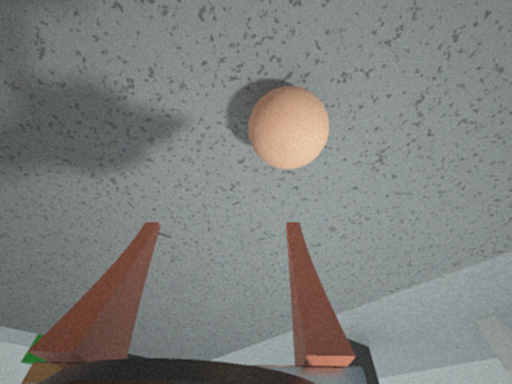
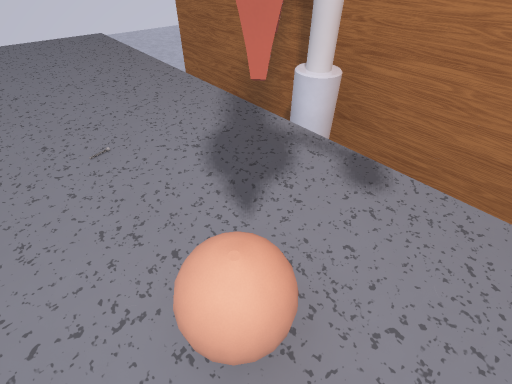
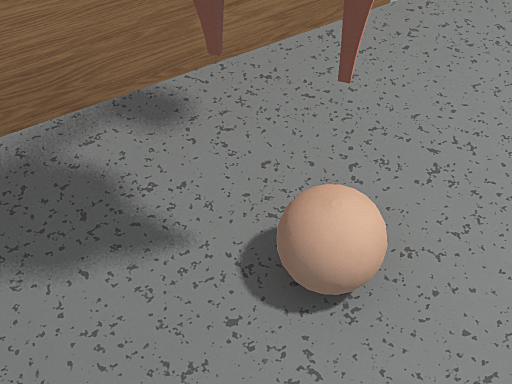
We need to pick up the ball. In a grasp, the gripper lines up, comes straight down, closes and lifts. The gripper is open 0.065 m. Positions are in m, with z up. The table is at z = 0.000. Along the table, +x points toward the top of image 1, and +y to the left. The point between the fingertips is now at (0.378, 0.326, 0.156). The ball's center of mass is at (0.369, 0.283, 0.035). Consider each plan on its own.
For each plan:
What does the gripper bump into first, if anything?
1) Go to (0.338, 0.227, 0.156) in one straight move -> Nothing
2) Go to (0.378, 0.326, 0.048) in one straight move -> The ball
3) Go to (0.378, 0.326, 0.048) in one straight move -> The ball
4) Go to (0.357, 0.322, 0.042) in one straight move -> The ball
